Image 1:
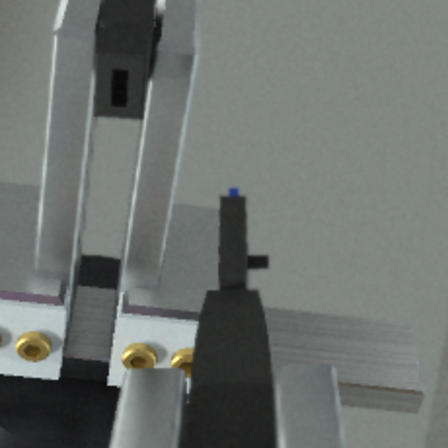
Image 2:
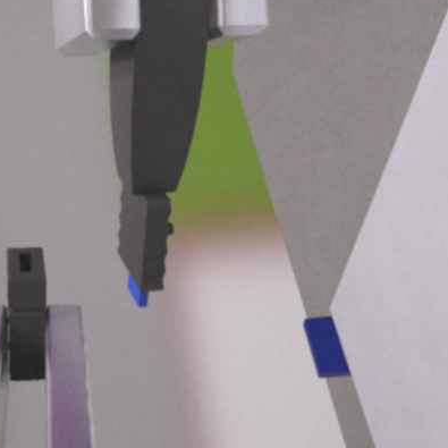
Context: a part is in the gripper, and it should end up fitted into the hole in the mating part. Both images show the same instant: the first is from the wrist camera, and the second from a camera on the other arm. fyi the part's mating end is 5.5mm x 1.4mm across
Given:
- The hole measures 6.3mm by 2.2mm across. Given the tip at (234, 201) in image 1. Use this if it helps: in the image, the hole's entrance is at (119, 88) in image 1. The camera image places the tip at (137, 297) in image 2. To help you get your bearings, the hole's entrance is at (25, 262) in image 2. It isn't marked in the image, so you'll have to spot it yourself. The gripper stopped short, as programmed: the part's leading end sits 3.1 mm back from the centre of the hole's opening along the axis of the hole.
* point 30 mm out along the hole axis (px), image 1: (95, 251)
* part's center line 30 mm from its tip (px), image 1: (233, 374)
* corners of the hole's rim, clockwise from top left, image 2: (19, 253), (30, 252), (32, 271), (20, 271)
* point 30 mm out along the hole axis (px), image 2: (24, 103)
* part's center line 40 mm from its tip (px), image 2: (156, 43)
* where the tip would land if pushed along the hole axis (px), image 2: (136, 313)
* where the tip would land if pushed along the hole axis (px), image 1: (234, 186)
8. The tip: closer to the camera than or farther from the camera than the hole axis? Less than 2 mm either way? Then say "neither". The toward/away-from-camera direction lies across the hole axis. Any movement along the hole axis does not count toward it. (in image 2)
closer
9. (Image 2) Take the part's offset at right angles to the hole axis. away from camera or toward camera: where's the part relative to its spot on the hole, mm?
toward camera, 13.8 mm
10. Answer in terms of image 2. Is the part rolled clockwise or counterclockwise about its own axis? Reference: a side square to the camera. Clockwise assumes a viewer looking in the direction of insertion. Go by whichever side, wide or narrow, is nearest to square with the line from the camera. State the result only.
counterclockwise
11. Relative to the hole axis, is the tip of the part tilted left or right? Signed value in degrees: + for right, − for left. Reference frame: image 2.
0
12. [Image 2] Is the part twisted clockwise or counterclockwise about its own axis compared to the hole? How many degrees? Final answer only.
counterclockwise, 7°
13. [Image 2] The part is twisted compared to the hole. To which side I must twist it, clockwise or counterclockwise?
Clockwise
